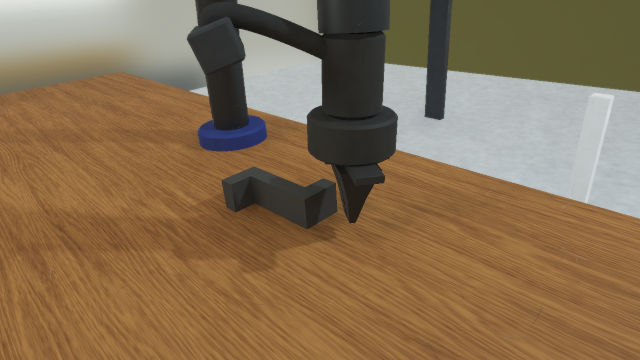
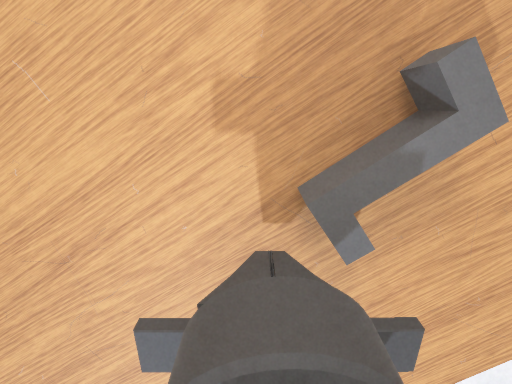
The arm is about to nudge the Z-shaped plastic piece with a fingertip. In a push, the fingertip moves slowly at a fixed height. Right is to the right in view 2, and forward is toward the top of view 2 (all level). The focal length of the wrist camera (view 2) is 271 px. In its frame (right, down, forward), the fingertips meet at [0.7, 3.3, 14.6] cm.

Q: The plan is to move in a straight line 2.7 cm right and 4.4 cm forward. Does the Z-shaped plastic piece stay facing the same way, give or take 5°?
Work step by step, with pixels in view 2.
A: The push goes from [269, 254] to [326, 174].
In view 2, it goes mostly up.
The center of mass is at [387, 159].
The push's line passes left of the center of mass.
Pushing up, left of the center of mass, turns it clockwise.
Answer: No
